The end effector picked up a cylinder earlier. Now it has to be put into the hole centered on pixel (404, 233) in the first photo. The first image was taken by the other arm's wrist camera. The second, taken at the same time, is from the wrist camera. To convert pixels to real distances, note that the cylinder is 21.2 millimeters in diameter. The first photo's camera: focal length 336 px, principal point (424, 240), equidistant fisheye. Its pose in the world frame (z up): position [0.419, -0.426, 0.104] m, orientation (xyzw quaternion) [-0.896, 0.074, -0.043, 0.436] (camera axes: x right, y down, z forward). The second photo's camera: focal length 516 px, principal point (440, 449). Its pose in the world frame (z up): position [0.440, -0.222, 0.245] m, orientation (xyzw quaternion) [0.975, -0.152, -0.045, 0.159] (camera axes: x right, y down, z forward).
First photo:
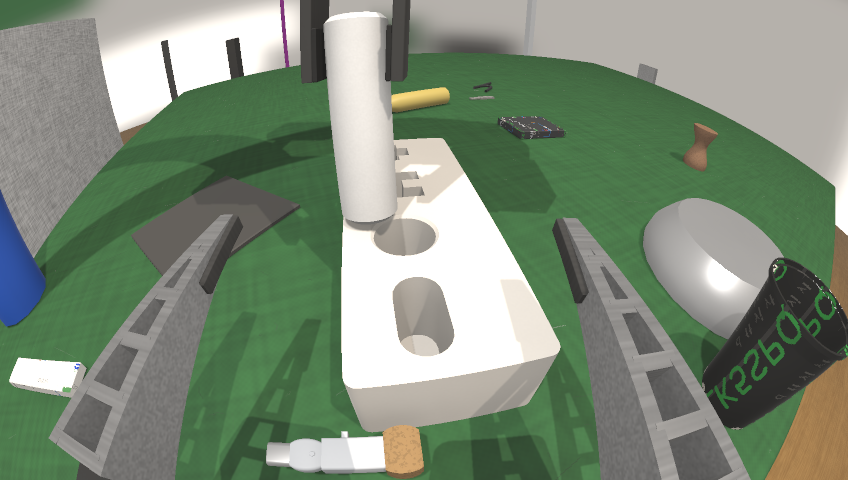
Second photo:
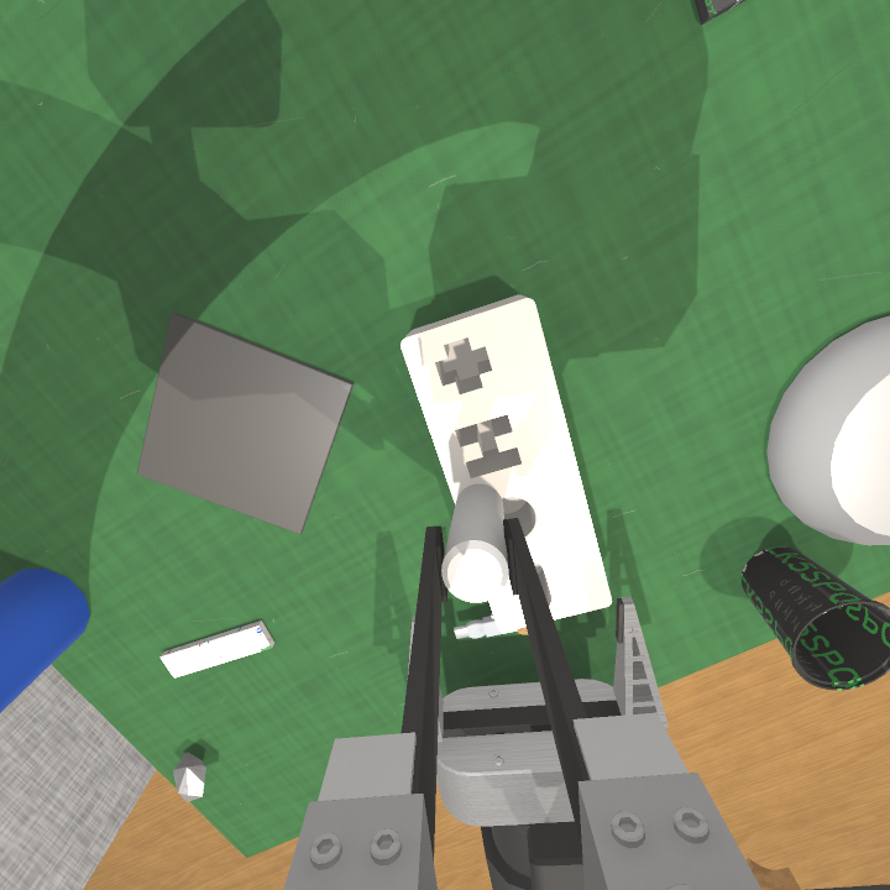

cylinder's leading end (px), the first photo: (370, 214)
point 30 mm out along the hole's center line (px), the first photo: (402, 155)
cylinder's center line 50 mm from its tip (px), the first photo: (358, 79)
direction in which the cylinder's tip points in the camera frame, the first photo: [0.02, 0.87, 0.50]
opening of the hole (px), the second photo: (511, 520)
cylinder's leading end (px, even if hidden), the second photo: (479, 505)
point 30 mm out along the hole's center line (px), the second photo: (518, 554)
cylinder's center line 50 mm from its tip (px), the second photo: (476, 547)
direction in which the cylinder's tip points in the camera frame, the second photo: [0.09, -0.19, 0.98]
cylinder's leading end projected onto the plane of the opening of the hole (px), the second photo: (479, 503)
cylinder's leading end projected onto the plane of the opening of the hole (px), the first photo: (370, 217)
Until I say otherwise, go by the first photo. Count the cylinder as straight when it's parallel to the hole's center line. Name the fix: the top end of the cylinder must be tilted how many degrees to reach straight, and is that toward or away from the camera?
8 degrees toward the camera
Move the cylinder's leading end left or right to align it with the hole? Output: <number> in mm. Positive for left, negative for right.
-12.2
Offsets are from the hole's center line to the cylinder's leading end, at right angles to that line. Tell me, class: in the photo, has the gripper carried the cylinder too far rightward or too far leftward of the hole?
It has carried it too far leftward.
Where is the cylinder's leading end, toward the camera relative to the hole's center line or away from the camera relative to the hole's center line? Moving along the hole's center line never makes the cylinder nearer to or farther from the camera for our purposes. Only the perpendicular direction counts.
away
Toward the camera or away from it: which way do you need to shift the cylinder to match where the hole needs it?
Toward
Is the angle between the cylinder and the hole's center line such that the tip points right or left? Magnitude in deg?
right, 1°
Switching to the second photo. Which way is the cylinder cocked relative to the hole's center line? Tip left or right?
right
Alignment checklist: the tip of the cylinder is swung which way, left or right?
right
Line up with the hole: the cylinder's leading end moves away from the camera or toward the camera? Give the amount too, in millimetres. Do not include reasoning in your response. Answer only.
away, 10.2 mm
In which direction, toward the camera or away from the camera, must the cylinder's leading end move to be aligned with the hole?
away
